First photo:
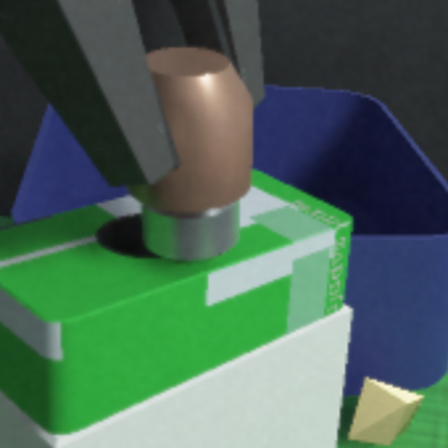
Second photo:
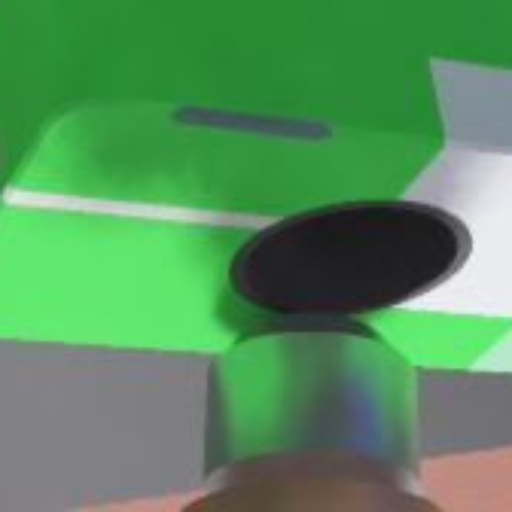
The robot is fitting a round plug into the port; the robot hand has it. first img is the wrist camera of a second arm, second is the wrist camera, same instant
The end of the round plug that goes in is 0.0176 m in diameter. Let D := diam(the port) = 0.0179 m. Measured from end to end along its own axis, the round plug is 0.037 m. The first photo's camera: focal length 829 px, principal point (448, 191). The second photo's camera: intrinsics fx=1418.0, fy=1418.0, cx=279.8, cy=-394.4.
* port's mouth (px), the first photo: (151, 234)
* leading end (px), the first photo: (192, 246)
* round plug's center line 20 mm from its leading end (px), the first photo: (189, 152)
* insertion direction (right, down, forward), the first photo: [-0.15, 0.92, 0.37]
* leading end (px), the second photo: (311, 343)
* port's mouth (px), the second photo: (351, 260)
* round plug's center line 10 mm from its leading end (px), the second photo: (312, 472)
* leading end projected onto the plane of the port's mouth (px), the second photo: (308, 322)
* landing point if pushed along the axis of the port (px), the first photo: (192, 254)
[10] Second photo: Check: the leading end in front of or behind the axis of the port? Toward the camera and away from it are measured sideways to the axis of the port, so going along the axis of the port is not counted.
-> behind
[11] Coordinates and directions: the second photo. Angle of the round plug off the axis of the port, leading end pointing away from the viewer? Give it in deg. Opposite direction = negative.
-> 0.7
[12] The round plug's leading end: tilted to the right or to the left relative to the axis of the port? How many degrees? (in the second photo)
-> 6.6° right
